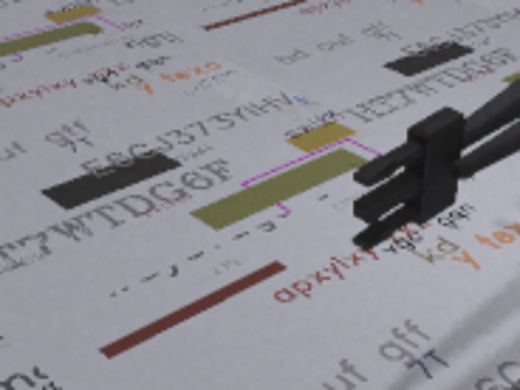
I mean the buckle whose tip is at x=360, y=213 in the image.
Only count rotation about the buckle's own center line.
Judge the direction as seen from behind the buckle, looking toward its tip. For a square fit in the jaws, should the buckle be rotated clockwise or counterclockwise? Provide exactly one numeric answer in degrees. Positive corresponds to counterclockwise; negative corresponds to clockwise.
-15
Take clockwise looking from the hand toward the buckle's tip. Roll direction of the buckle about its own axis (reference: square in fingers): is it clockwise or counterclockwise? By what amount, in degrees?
Counterclockwise, 15 deg
